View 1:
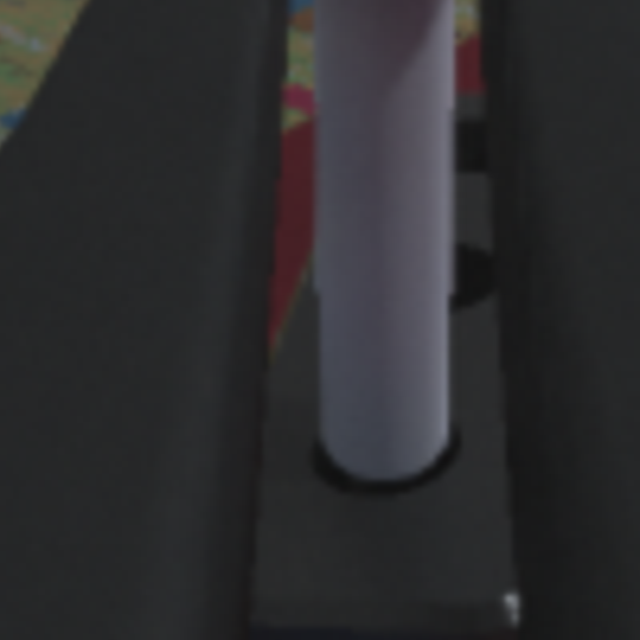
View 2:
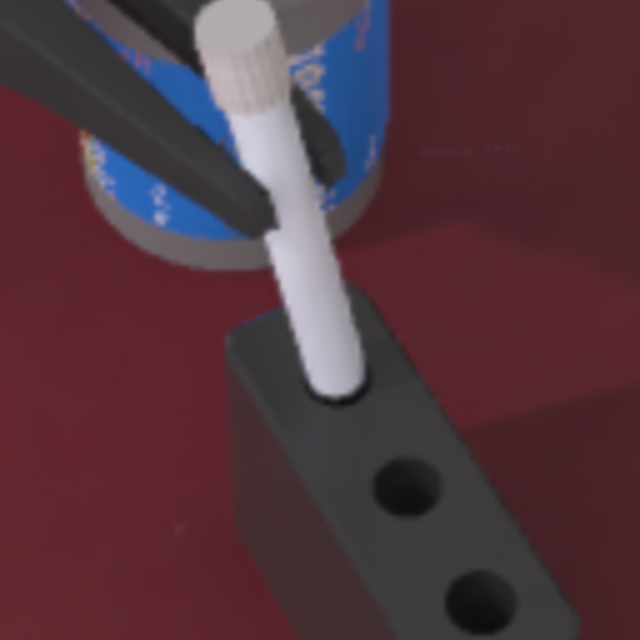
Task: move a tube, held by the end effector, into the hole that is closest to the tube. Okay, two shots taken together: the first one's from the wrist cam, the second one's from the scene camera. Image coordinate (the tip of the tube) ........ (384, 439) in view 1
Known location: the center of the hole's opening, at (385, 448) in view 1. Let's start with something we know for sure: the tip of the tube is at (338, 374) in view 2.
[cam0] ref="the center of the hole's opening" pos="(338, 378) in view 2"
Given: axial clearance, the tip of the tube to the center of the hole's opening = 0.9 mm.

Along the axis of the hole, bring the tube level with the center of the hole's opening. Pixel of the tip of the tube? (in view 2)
(338, 377)
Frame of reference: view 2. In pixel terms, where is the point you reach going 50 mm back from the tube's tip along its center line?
(285, 197)
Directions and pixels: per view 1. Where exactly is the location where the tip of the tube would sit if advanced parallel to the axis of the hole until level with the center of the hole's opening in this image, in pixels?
(385, 448)
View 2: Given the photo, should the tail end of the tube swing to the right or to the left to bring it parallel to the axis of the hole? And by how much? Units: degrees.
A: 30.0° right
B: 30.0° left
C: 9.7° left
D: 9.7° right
D
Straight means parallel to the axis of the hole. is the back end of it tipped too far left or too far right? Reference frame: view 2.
left
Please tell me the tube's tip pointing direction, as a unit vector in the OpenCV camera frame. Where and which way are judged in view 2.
[0.16, 0.68, 0.72]
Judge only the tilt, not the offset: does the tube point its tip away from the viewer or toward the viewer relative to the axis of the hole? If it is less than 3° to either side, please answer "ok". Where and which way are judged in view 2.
ok
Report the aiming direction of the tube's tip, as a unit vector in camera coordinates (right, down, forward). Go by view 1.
[0.00, 0.90, 0.44]
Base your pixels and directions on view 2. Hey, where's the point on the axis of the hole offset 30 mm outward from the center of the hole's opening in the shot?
(337, 277)
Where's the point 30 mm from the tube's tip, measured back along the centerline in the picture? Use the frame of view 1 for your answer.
(384, 133)
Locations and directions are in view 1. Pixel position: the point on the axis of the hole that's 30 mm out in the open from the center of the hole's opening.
(340, 120)
